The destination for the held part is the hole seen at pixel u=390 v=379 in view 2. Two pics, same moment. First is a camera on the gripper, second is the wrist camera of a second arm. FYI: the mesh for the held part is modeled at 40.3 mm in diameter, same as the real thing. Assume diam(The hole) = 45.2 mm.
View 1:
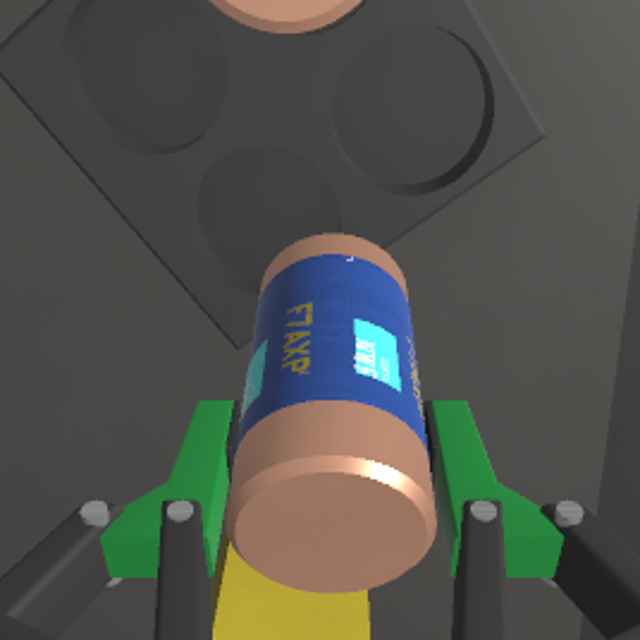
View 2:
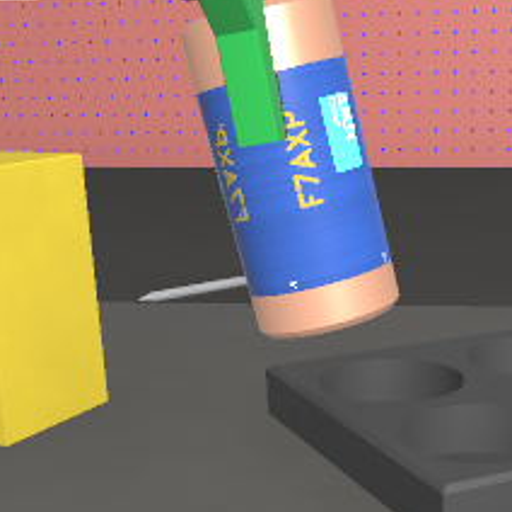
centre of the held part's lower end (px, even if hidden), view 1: (333, 295)
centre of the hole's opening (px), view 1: (265, 223)
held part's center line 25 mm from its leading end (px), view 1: (333, 350)
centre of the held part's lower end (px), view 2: (331, 318)
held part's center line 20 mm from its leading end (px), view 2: (313, 248)
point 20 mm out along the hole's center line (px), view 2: (389, 314)
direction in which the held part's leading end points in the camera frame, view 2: [0.24, 0.92, 0.30]
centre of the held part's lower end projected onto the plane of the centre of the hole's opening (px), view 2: (333, 398)
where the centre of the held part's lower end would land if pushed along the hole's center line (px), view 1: (333, 267)
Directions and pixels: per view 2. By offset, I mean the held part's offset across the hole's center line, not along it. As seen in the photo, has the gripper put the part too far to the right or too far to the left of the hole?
It has put it too far to the left.
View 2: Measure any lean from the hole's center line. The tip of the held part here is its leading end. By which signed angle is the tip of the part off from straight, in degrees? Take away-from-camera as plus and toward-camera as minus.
-3°
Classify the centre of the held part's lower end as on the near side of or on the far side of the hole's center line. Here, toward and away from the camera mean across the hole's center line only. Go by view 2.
near side
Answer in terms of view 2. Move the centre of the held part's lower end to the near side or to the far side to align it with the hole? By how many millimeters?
far side, 17.4 mm
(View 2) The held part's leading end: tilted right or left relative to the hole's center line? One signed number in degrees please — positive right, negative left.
13
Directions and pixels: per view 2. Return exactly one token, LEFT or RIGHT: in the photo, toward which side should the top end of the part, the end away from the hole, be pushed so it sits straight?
RIGHT
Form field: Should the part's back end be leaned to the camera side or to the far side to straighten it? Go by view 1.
The back end should be leaned 13° to the camera side.
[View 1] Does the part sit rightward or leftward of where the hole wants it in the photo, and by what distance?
Rightward, 22.0 mm
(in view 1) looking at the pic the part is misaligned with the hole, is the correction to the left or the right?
to the left
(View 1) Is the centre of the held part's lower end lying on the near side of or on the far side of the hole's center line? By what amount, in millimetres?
far side, 10.4 mm
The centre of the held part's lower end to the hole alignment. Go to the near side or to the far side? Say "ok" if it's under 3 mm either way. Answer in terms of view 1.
near side
